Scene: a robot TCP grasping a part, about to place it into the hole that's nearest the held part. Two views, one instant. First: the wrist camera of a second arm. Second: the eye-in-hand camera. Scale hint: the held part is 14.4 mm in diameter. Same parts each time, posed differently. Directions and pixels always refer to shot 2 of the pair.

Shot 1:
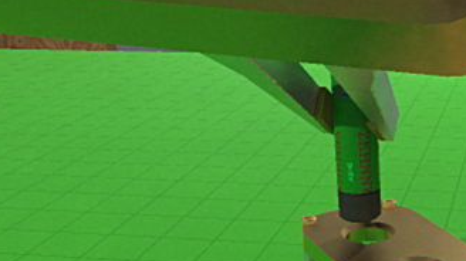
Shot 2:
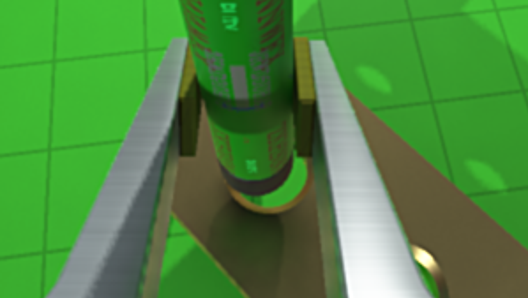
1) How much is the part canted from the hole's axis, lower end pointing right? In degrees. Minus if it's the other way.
1
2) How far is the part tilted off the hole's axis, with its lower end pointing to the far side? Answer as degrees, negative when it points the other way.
0
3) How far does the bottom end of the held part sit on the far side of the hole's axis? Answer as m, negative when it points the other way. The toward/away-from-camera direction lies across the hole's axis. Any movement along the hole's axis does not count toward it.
-0.0007
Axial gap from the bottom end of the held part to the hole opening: 0.0060 m

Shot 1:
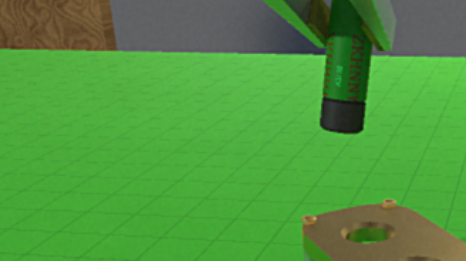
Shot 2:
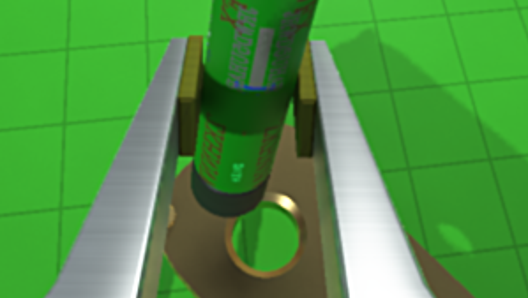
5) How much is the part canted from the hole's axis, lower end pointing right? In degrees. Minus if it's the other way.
-6
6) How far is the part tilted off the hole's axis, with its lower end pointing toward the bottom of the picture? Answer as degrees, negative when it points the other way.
9
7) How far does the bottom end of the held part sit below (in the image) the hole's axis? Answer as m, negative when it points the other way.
0.0002
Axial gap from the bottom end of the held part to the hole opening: 0.0353 m

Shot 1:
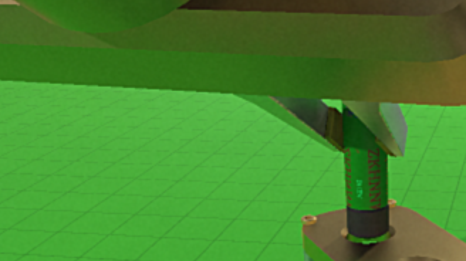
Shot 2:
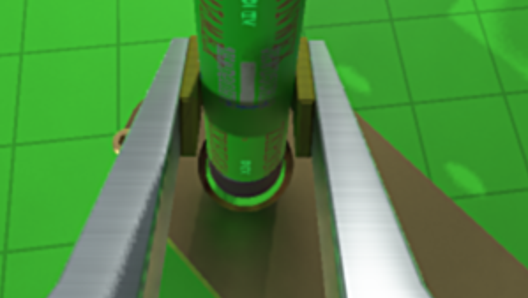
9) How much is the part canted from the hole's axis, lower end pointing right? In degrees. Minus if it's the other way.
0
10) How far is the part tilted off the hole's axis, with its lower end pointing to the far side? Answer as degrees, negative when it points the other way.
0
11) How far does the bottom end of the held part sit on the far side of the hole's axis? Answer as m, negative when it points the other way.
0.0000
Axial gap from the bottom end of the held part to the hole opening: 0.0001 m
